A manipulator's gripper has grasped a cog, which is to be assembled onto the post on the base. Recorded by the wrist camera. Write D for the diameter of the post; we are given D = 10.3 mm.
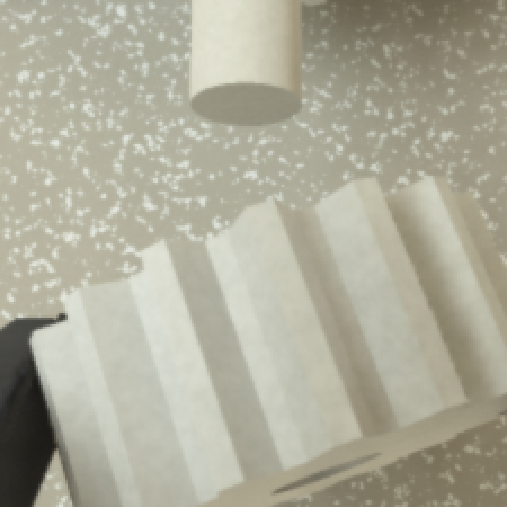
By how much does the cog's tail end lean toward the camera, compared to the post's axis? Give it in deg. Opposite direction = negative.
6
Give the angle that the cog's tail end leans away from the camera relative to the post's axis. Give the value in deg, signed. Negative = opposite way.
-6
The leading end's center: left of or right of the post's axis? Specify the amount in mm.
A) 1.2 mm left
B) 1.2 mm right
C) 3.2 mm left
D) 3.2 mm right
B
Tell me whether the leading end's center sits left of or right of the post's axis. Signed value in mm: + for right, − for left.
1.2
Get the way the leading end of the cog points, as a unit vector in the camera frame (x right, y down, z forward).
[-0.34, -0.90, 0.28]
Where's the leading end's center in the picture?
(260, 289)
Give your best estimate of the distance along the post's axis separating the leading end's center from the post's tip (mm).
15.8 mm
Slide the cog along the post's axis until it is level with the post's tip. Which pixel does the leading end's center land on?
(259, 133)
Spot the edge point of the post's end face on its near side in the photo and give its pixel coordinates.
(246, 82)
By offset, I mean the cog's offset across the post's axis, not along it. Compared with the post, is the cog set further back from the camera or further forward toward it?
Further back
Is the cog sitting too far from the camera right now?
Yes
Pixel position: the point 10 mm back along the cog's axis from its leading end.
(295, 387)
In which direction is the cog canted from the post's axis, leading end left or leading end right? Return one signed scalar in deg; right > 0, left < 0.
-19
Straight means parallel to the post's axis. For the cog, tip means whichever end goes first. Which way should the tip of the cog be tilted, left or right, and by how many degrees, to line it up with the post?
Right, 19 degrees
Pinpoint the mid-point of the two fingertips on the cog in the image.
(291, 353)
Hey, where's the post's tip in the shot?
(246, 105)
